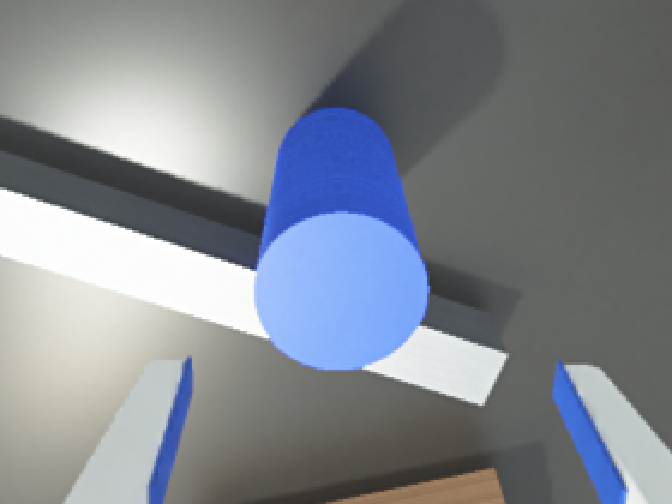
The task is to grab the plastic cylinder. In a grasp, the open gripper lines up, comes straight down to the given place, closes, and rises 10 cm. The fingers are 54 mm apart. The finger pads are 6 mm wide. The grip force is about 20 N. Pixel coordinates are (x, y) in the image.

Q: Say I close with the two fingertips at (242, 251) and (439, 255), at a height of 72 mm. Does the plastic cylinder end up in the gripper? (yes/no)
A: yes
